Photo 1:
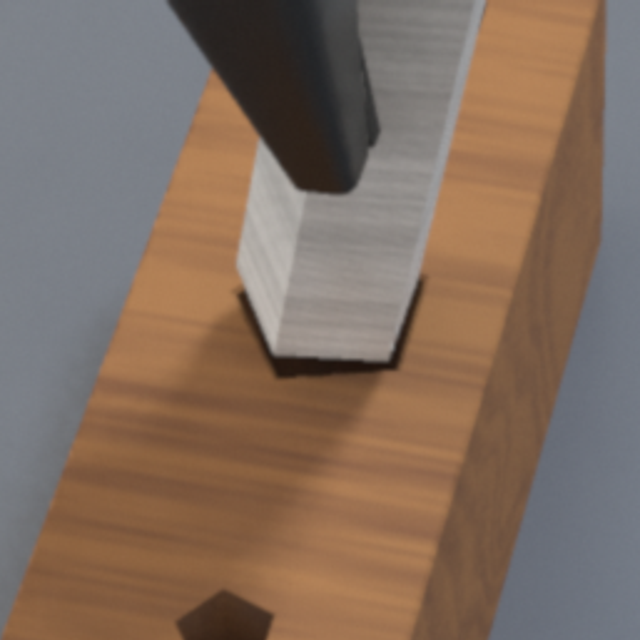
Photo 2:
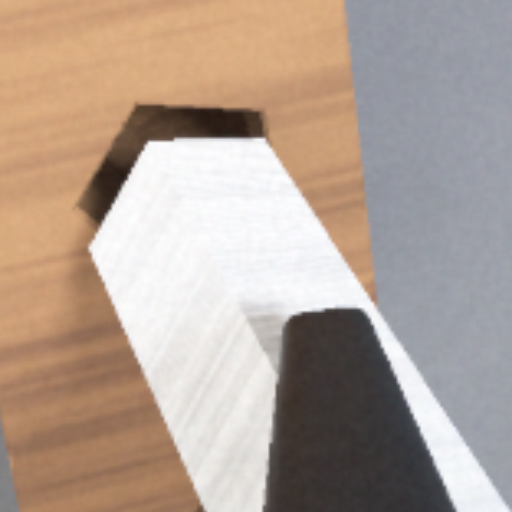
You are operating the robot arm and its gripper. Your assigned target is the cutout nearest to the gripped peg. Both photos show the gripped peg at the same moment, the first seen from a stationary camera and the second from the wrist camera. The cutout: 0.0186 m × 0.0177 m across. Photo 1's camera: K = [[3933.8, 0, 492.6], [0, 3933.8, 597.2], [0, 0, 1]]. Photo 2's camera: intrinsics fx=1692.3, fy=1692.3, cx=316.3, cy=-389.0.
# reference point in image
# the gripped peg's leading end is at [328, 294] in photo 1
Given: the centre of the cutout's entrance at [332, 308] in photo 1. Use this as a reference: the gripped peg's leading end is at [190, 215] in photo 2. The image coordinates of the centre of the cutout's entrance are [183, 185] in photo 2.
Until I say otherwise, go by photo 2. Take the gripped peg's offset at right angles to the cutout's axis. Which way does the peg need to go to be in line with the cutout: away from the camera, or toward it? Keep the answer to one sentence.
It needs to go toward the camera.

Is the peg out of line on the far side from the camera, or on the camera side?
On the far side from the camera, 0.8 mm.

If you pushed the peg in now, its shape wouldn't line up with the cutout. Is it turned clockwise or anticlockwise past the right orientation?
It's turned clockwise past it.

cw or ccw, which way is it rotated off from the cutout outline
cw

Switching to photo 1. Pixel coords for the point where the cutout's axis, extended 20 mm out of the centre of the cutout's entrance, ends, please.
[323, 172]

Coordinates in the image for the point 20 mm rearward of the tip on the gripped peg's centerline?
[356, 163]

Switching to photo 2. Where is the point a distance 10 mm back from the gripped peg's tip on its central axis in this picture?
[227, 284]

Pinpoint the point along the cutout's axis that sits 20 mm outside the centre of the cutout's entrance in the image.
[219, 339]

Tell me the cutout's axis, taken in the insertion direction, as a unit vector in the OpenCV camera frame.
[-0.22, -0.30, 0.93]

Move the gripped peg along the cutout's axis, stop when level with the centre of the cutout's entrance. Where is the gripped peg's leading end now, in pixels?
[185, 193]

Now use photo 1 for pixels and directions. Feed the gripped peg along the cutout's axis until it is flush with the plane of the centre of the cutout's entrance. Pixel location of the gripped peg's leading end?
[330, 315]

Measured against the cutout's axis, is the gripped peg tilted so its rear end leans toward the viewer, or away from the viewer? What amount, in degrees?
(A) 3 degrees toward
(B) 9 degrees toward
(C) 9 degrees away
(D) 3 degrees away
A

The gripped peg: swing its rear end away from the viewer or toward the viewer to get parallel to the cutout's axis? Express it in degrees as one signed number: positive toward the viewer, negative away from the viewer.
-3
